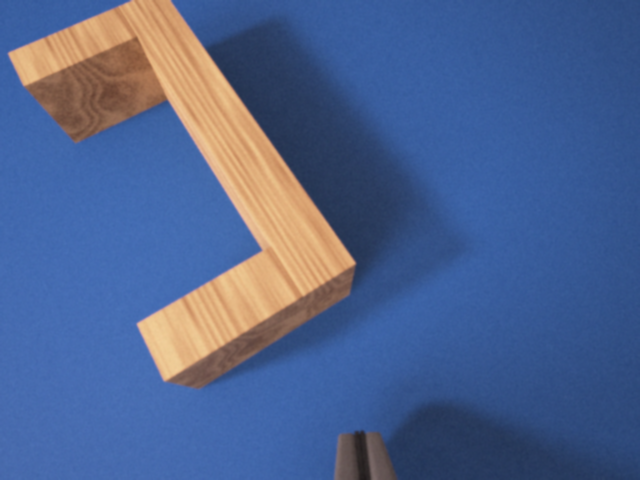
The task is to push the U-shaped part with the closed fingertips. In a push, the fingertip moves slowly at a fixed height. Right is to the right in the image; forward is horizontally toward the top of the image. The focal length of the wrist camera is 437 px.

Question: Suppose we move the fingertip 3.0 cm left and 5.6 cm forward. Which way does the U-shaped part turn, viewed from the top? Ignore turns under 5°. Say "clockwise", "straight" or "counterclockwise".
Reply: straight
